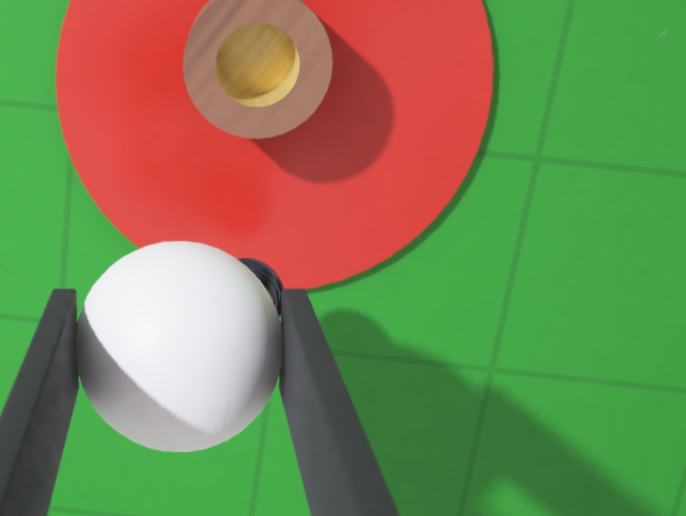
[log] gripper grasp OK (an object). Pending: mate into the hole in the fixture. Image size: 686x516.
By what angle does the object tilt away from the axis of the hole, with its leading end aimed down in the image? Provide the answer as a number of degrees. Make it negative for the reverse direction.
+7
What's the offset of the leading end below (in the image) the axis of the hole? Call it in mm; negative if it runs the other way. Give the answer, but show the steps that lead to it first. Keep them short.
Leading end at (249, 294), hole at (257, 65)
Gap along the axis ≈ 7.8 mm
Pushed straight in, it lands at (248, 278)
Its miss has a component of 213.3 px down in the image
Scale that way ≈ 5.42 px/mm
Offset = 213.3 / 5.42 = 39.4 mm
Answer: +39.4
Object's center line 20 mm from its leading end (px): (208, 324)
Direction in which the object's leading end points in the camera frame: [0.39, -0.16, 0.91]
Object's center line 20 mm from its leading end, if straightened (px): (252, 342)
